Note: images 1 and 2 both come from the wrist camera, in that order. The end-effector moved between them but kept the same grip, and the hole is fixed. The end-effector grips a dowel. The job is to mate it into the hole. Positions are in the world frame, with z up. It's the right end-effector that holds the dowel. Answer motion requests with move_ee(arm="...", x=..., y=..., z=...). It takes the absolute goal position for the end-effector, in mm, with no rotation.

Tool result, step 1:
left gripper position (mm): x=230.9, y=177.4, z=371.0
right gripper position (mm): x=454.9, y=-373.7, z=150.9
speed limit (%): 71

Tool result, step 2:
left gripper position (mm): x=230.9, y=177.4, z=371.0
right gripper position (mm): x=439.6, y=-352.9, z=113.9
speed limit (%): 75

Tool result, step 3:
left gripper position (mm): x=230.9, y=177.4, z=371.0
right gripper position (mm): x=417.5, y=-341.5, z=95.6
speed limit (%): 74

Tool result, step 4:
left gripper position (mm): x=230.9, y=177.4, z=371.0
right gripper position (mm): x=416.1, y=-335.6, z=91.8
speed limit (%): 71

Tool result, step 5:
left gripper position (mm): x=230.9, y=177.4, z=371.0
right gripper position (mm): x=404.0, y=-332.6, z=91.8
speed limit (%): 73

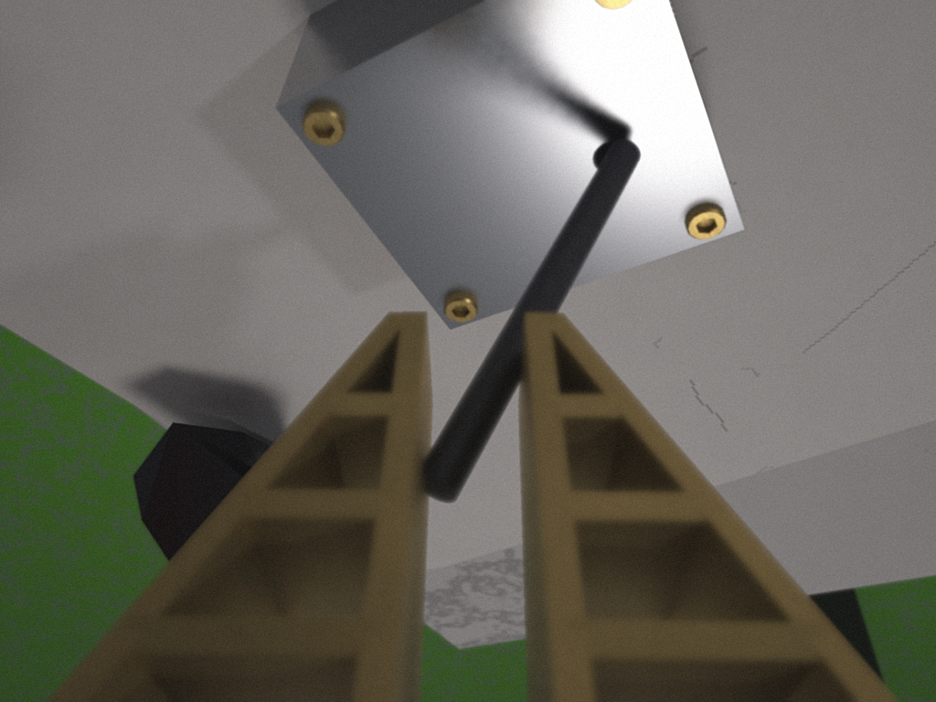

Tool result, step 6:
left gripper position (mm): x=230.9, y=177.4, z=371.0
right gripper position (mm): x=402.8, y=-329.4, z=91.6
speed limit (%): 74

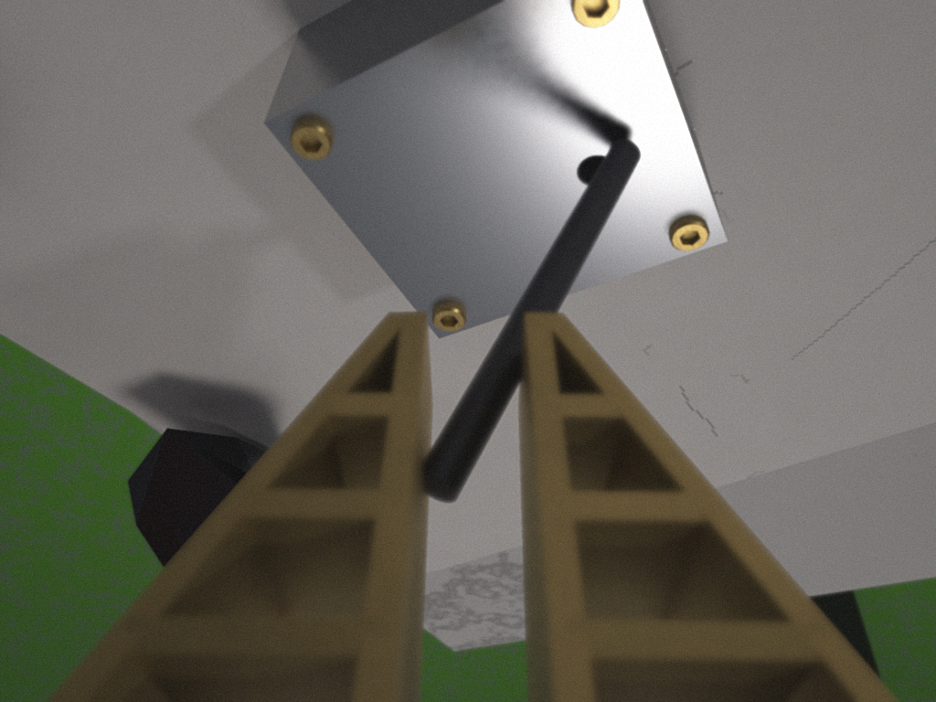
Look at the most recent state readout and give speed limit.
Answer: 74%
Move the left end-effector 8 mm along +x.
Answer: move_ee(arm="left", x=238.9, y=177.4, z=371.0)
